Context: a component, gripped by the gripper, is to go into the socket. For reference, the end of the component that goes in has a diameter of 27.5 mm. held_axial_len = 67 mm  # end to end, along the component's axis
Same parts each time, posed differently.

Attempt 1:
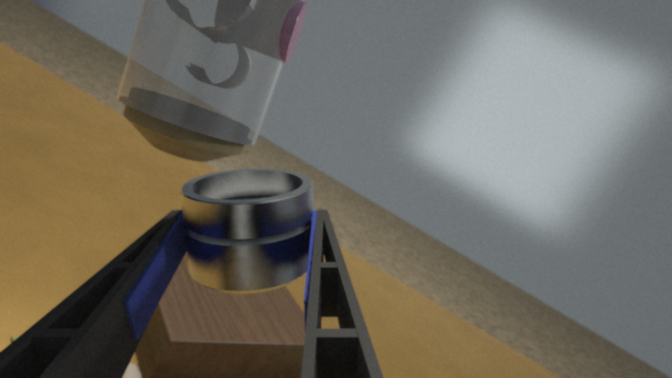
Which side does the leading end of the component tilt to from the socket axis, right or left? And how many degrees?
Left, 22°

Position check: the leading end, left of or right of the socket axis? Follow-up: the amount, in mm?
Left, 16 mm

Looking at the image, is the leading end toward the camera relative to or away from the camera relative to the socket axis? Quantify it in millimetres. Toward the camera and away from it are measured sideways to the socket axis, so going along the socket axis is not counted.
Toward, 5 mm

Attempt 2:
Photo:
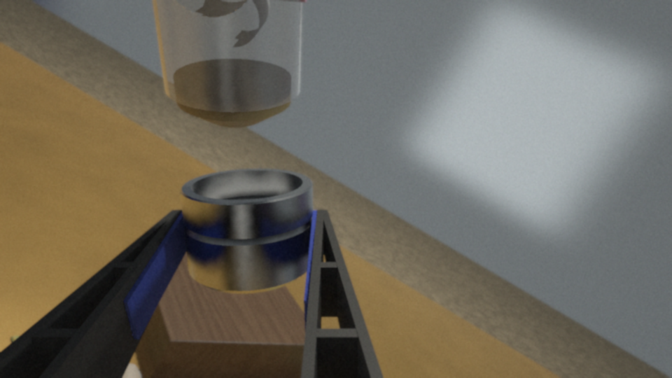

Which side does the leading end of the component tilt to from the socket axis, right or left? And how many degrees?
Left, 1°

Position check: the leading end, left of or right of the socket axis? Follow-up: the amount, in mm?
Left, 2 mm

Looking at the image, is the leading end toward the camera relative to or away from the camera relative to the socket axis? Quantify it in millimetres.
0 mm

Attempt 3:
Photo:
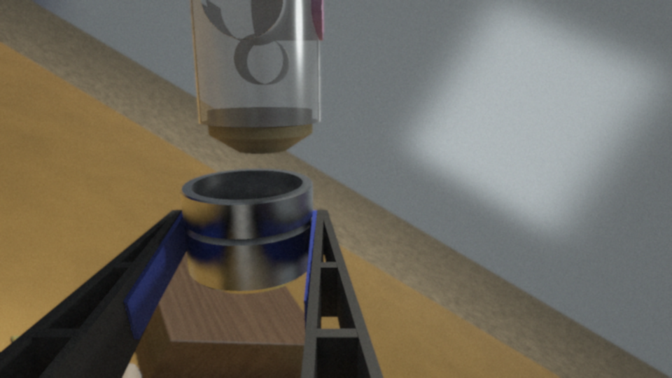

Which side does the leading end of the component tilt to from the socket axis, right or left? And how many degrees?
0°

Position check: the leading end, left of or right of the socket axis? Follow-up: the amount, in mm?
Right, 4 mm

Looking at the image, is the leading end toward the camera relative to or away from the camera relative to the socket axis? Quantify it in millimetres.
Away, 4 mm

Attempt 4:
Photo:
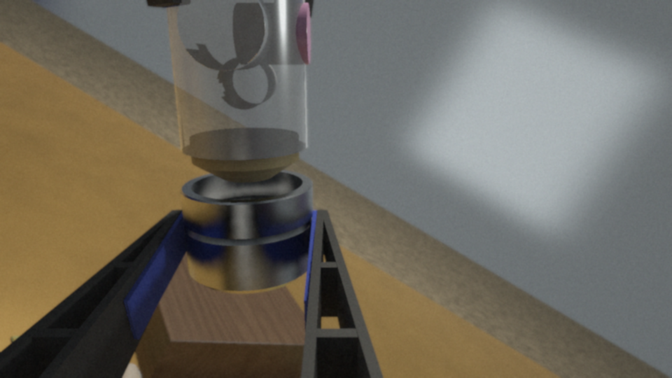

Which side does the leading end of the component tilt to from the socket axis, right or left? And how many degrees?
0°

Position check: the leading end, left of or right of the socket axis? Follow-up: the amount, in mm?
0 mm

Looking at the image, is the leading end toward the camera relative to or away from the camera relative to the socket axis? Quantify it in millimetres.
0 mm

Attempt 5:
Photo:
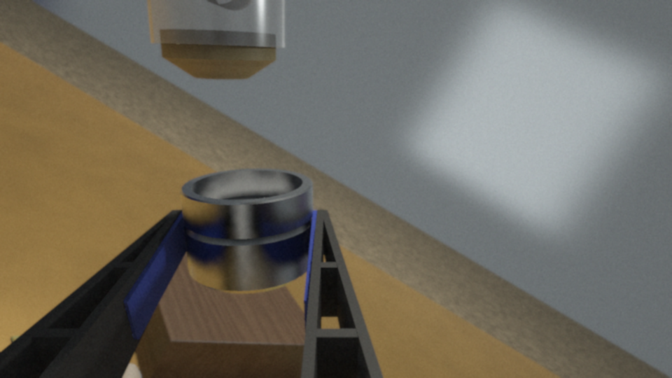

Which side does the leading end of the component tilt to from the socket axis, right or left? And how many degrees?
Left, 2°

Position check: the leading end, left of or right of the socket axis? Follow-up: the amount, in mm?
Left, 5 mm

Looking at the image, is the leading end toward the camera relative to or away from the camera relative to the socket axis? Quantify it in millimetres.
Away, 4 mm

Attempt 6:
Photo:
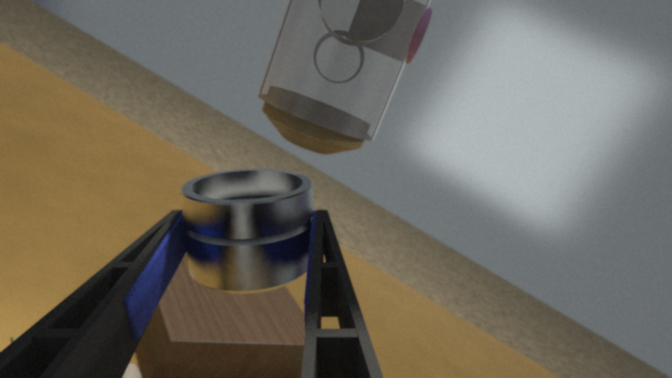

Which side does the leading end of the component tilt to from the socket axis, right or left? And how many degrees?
Left, 21°

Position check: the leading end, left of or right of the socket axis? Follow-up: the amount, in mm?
Right, 16 mm

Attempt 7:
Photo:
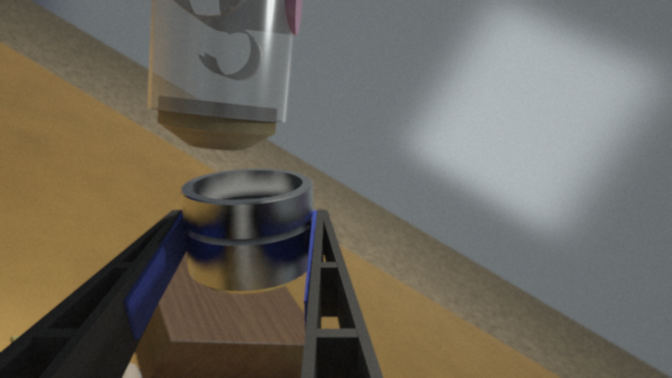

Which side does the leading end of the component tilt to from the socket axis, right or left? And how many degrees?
Left, 8°

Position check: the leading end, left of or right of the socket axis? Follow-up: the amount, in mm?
Left, 7 mm

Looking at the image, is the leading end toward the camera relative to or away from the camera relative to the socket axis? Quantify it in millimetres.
Toward, 5 mm

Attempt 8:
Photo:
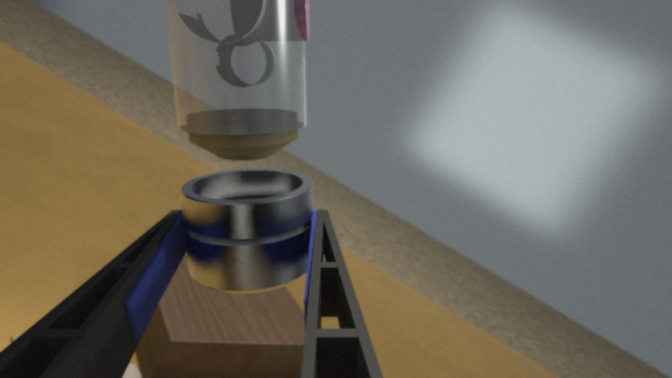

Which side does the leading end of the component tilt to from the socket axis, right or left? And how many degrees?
0°

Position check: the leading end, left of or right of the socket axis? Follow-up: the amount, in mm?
0 mm

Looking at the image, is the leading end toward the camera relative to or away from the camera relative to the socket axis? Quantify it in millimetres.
0 mm
